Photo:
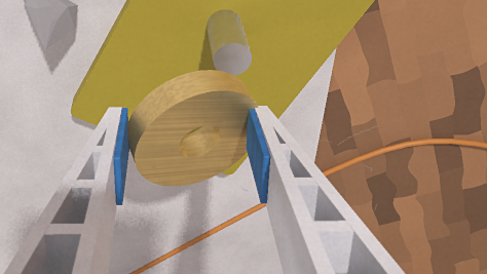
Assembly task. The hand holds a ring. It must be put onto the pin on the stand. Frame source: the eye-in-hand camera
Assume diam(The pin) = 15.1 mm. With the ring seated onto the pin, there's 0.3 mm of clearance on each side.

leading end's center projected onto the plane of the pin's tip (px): (185,81)
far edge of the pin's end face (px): (234,75)
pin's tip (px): (232,59)
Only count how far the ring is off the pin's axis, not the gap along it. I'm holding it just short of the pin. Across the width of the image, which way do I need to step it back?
To the right.
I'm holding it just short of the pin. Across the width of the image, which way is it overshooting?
To the left.
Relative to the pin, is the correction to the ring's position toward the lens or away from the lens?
Toward the lens
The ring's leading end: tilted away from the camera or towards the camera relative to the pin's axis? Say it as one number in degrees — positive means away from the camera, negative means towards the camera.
-11.3
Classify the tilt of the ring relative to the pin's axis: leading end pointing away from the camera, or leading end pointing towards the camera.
towards
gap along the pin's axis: 2.38 cm
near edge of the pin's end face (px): (230,43)
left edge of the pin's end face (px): (213,62)
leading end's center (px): (189,119)
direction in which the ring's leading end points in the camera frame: [-0.33, -0.61, 0.72]
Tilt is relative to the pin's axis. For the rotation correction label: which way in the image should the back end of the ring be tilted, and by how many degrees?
Left, 15.6°
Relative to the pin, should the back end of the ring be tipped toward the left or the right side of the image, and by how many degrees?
Toward the left side, 15.6 degrees
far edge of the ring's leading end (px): (194,158)
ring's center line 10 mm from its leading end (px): (199,140)
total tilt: 19.1 degrees
